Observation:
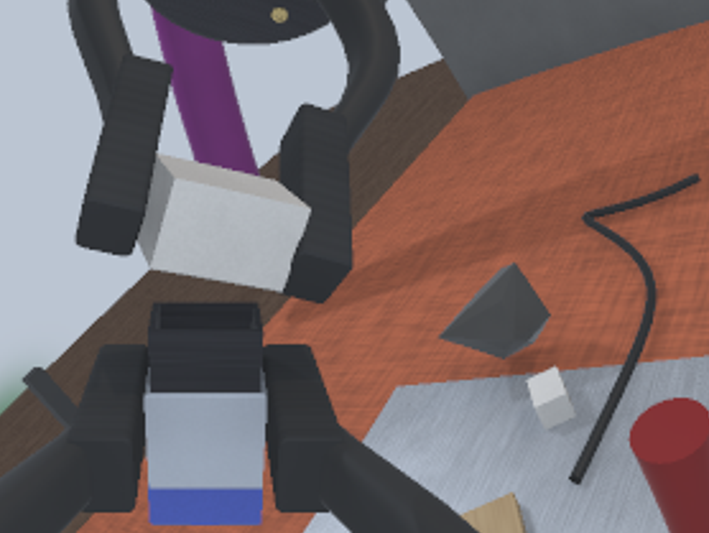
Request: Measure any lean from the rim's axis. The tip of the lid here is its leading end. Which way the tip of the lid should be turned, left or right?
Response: It should be turned to the right.

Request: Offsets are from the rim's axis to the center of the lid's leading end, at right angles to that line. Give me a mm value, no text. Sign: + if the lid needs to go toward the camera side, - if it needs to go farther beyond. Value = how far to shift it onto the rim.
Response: 2.6

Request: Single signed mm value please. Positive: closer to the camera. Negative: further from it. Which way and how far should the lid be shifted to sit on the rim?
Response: 2.6
